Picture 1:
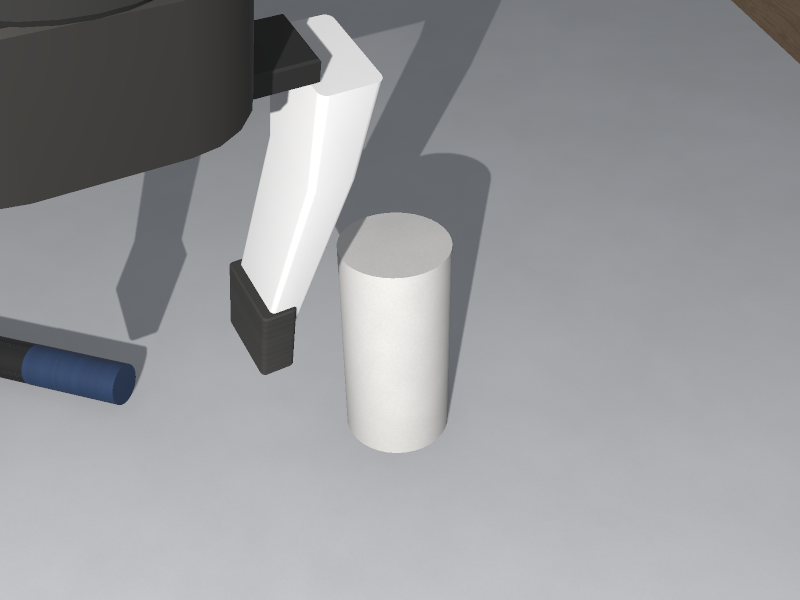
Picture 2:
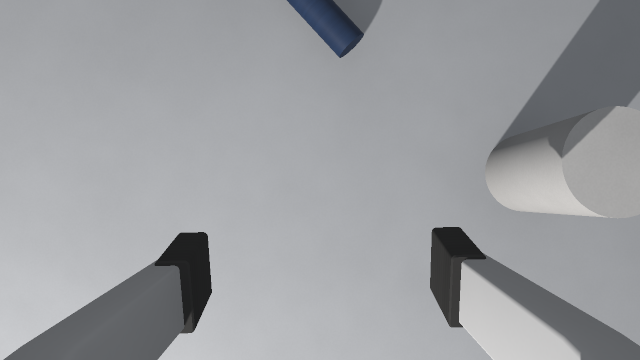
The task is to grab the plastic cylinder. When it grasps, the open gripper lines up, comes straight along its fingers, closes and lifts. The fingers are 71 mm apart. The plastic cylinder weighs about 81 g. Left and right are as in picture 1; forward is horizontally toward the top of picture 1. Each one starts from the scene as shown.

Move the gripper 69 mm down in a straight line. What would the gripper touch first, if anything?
Nothing

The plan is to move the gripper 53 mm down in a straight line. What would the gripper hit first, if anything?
Nothing

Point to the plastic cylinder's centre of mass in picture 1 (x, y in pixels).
(396, 336)

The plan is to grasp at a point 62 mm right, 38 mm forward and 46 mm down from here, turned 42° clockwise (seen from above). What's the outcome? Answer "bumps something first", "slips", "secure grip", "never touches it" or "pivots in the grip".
never touches it

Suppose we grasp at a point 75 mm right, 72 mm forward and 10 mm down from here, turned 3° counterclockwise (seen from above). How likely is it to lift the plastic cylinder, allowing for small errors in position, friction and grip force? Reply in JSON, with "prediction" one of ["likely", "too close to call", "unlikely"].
{"prediction": "too close to call"}

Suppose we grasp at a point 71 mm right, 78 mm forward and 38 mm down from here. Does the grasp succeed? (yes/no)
yes
